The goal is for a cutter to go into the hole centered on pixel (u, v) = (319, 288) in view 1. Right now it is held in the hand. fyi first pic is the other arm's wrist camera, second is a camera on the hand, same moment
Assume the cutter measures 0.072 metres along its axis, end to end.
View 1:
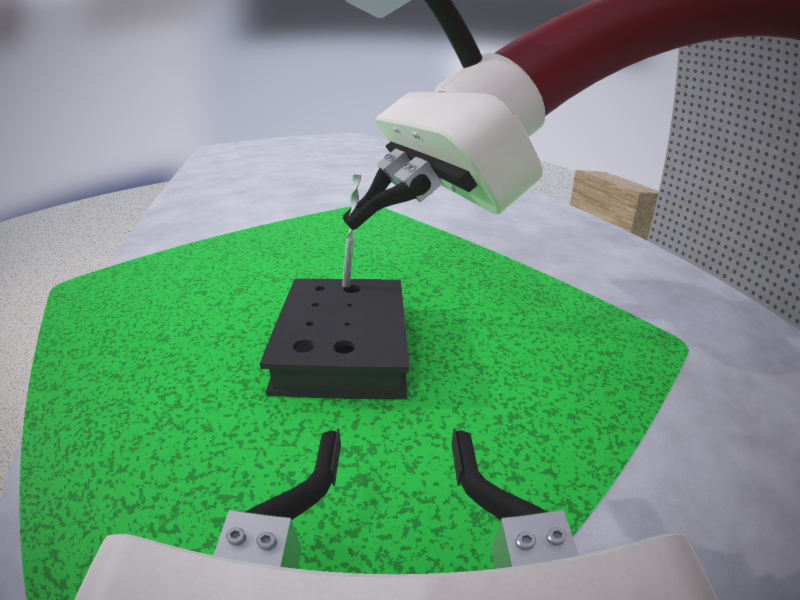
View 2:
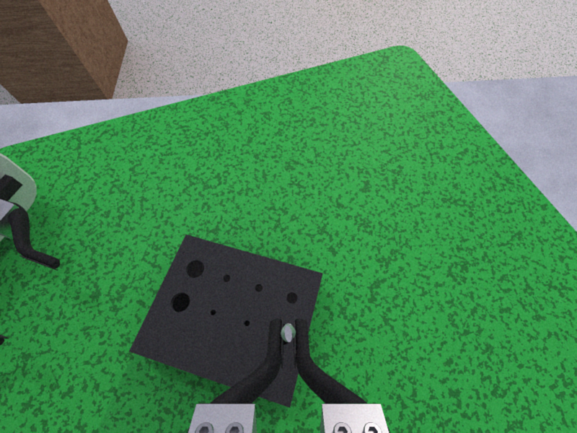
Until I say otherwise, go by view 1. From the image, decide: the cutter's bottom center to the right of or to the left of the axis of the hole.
right
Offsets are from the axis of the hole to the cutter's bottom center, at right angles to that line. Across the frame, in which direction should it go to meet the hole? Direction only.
left
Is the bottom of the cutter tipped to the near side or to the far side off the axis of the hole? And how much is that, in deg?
1° to the near side
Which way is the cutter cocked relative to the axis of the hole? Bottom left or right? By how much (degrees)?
6° left
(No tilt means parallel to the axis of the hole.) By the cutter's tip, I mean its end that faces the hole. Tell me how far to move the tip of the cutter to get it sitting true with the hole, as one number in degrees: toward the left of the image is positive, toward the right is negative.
-6°
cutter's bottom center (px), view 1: (346, 286)
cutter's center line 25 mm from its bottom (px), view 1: (349, 249)
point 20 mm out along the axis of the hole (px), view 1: (318, 259)
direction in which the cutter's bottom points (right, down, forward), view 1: [-0.14, 0.88, 0.46]
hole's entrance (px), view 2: (292, 297)
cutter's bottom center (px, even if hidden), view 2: (288, 328)
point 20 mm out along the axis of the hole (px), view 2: (292, 290)
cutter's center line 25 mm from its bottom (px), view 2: (288, 329)
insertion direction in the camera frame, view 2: [0.00, 0.44, 0.90]
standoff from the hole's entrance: 0 mm
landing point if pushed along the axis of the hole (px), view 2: (288, 328)
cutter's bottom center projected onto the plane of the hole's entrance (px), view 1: (346, 286)
